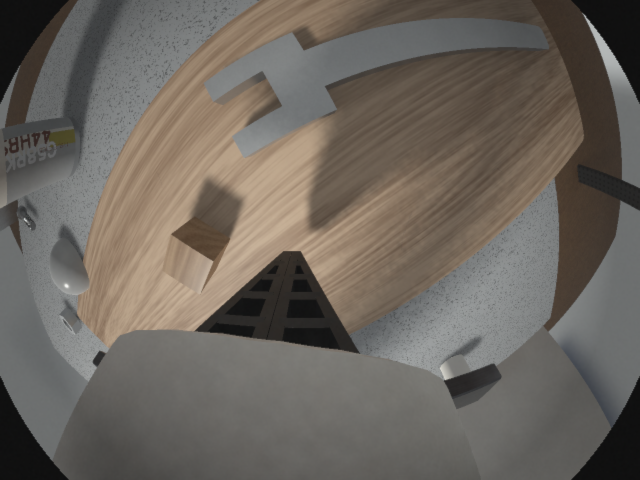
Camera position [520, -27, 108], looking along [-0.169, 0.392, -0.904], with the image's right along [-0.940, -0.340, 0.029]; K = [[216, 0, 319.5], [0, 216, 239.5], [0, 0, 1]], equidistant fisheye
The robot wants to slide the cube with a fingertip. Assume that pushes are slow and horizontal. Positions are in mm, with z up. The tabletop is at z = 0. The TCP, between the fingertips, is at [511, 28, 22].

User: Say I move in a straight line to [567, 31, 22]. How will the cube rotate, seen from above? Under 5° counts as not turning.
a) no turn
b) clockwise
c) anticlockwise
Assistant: c
